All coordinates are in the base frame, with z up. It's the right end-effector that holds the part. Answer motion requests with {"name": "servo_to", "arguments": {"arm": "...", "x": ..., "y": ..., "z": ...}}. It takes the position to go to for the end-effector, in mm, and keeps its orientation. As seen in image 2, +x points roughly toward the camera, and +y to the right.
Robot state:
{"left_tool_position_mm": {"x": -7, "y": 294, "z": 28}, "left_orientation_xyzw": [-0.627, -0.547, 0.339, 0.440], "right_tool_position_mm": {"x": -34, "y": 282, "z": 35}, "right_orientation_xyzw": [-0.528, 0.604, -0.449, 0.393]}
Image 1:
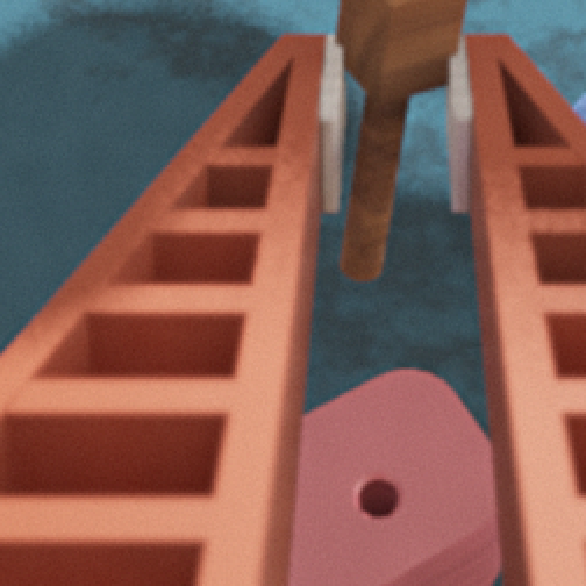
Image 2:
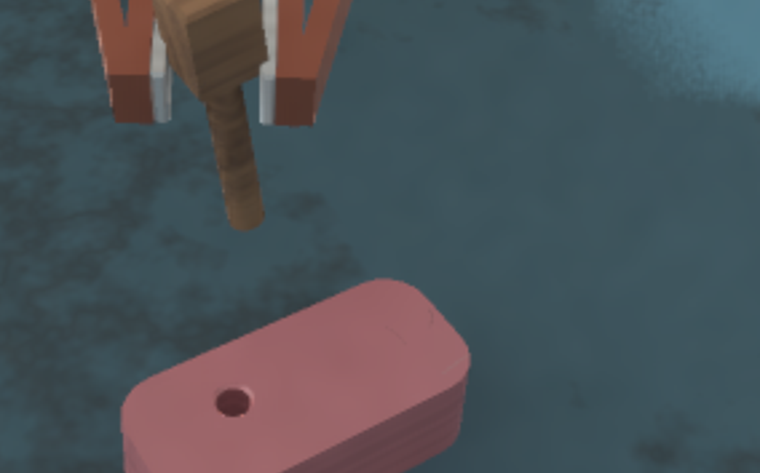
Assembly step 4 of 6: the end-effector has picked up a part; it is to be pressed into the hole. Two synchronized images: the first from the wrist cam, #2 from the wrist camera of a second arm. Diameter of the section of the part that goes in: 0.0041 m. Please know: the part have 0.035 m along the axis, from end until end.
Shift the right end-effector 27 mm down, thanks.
{"name": "servo_to", "arguments": {"arm": "right", "x": -34, "y": 282, "z": 8}}
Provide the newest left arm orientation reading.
[-0.627, -0.547, 0.339, 0.440]
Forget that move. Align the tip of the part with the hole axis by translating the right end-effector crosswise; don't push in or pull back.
{"name": "servo_to", "arguments": {"arm": "right", "x": -36, "y": 281, "z": 35}}
